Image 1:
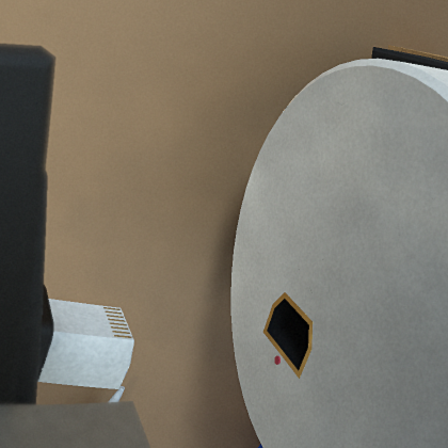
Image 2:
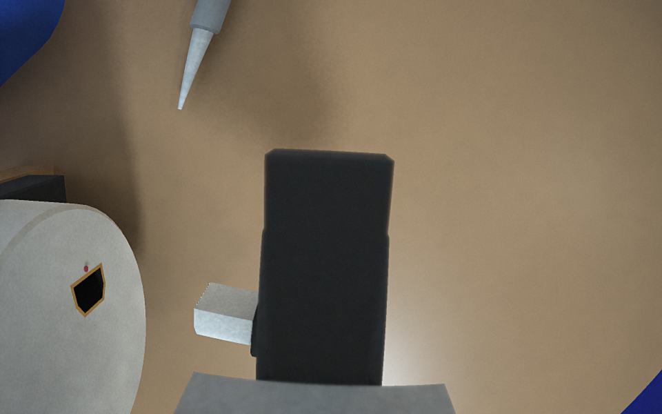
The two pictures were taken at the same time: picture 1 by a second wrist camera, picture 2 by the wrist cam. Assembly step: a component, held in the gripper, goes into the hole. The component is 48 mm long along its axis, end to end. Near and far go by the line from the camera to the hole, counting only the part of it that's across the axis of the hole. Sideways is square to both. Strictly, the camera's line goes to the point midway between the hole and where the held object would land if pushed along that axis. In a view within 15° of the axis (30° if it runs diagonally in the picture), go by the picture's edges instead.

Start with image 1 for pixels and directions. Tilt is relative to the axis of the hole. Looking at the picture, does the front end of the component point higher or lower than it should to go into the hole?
lower
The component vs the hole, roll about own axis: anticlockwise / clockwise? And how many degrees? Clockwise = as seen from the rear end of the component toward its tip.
0°
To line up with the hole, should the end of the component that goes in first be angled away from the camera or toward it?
toward
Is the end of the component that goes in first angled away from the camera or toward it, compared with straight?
away
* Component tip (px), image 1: (119, 344)
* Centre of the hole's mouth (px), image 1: (289, 330)
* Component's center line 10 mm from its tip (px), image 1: (70, 339)
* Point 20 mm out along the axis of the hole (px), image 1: (211, 339)
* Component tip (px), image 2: (201, 309)
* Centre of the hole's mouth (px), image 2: (90, 291)
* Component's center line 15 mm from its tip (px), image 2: (252, 319)
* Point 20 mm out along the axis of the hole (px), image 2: (141, 300)
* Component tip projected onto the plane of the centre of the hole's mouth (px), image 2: (90, 291)
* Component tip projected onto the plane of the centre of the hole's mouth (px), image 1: (289, 330)
